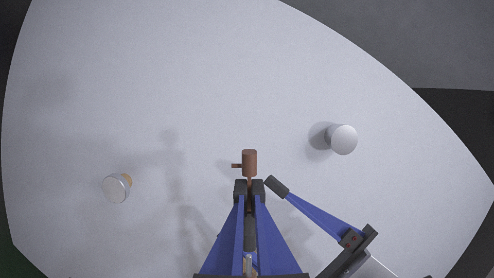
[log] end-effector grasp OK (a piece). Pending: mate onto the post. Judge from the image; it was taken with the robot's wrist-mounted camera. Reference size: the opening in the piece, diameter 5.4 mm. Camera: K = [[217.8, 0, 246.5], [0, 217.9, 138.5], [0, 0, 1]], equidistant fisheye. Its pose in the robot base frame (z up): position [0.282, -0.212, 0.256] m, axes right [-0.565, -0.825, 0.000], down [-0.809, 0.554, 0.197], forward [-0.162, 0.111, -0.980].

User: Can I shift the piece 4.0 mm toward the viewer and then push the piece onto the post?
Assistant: No. That move goes the wrong way. Move the piece 4.0 mm away from the viewer. Then slide it straight on.

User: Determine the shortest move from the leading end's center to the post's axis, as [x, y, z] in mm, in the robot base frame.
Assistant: [-0.1, -0.1, -4.0]

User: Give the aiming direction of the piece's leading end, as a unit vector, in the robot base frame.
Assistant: [-0.82, 0.57, 0.00]

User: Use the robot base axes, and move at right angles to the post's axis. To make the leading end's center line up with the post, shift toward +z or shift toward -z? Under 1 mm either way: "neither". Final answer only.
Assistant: -z

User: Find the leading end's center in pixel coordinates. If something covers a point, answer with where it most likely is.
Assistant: (248, 248)

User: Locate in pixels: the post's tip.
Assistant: (248, 255)

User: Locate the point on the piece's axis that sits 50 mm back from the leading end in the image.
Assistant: (249, 188)

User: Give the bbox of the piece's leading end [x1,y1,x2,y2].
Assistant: [241, 243, 256, 252]

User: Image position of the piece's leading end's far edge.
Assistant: (248, 243)

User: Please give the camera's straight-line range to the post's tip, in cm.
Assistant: 18.0 cm

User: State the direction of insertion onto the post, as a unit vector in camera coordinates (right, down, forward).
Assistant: [0.00, 0.98, 0.20]

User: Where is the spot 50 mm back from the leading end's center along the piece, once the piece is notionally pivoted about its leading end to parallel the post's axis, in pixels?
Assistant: (249, 188)

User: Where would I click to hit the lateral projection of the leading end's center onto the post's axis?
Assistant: (248, 244)

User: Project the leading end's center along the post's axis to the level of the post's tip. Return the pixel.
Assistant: (248, 258)
